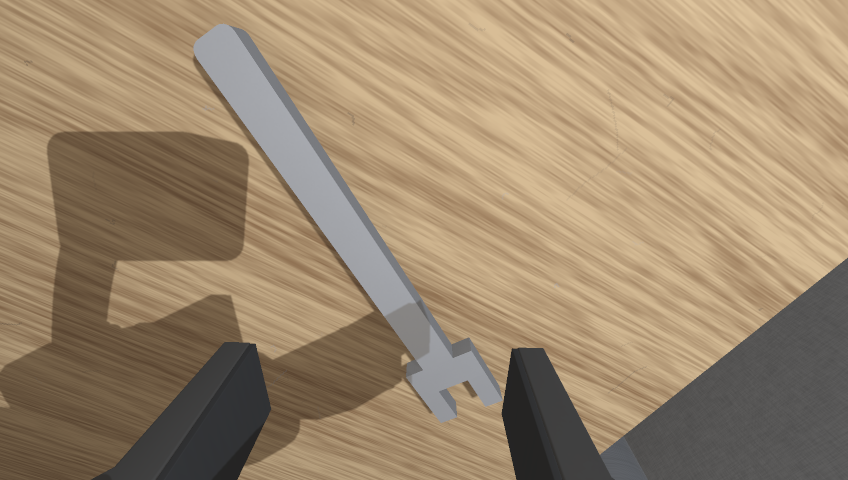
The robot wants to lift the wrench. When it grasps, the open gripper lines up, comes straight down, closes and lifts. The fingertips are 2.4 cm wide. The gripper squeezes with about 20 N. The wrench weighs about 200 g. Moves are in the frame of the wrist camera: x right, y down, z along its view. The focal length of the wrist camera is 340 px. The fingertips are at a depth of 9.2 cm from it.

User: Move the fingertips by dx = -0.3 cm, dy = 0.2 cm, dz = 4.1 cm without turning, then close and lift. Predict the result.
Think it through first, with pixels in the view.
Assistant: Open fingertips: (307, 339) and (474, 342)
Their height above the table: 1.9 cm
Way in: clear.
Between the pads: nothing. They close 1.0 cm short of it.
Answer: The fingers miss it, and close on air.
